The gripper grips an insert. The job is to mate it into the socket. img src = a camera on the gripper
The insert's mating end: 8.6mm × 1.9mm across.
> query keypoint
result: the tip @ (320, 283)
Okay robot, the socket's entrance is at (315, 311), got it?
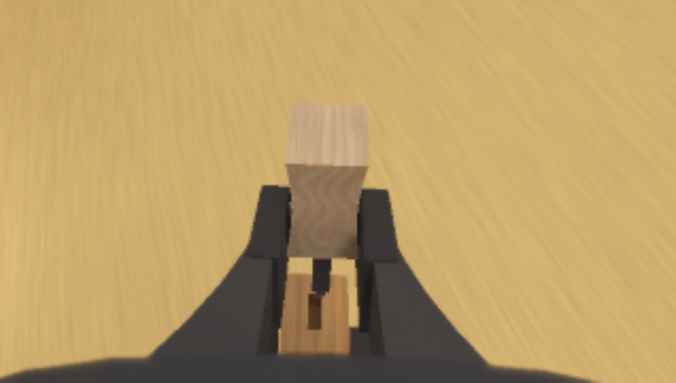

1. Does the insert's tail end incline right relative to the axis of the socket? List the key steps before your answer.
Tip at (320, 283)
30 mm back along its center line: (325, 192)
If it were straight, that would be at (332, 192)
The difference has a component of 6.8 px left
At about 5.81 px/mm, that's 6.8 / 5.81 = 1.2 mm
Its tail end leans asin(1.2 / 30) = 2° that way, so its tip points right
=> no

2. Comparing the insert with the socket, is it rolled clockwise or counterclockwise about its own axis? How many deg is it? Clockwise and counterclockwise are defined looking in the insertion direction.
clockwise, 1 degree

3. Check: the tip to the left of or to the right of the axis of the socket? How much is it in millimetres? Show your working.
Tip at (320, 283), socket at (315, 311)
Gap along the axis ≈ 14.3 mm
Pushed straight in, it lands at (316, 317)
Its miss has a component of 2.0 px right
Scale that way ≈ 4.6 px/mm
Offset = 2.0 / 4.6 = 0.4 mm
=> right, 0.4 mm
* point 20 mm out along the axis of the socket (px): (321, 262)
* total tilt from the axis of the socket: 2 degrees
